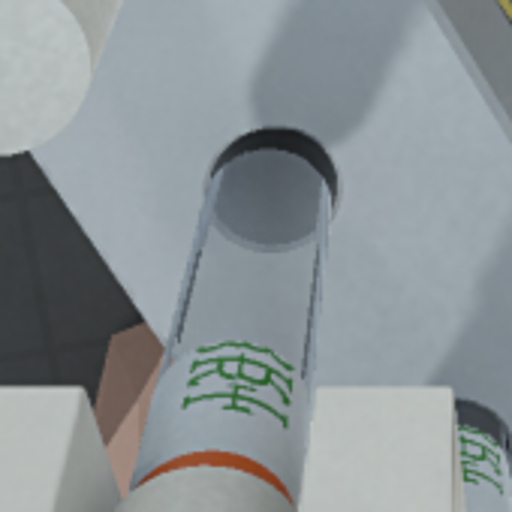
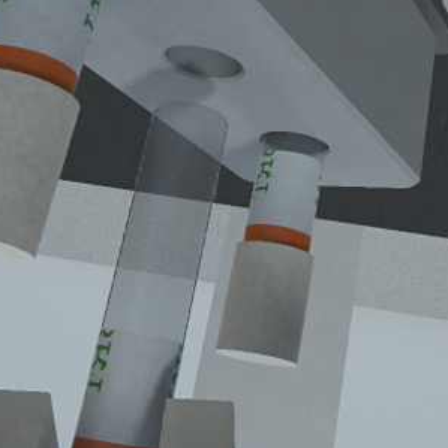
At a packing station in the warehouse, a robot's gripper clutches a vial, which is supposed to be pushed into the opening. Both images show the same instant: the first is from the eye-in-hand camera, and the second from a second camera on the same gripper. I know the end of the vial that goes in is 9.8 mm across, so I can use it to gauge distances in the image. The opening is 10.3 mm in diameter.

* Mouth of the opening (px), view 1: (273, 189)
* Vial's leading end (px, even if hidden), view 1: (268, 202)
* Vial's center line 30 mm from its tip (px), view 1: (226, 434)
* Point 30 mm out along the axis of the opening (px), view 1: (240, 410)
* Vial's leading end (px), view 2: (192, 113)
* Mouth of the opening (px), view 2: (203, 64)
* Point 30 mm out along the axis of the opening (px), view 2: (147, 299)
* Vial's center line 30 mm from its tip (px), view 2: (137, 357)
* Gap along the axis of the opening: 6 mm
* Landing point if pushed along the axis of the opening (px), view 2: (202, 70)
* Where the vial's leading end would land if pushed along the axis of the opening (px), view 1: (274, 165)
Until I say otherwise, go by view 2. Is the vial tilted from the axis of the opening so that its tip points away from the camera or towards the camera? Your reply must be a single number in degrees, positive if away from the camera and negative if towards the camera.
-1
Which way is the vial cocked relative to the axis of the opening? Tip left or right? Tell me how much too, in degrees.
Left, 1°
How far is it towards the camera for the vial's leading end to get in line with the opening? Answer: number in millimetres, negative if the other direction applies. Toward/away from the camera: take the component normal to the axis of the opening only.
+2
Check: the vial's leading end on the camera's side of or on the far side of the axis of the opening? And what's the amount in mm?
Far side, 2 mm
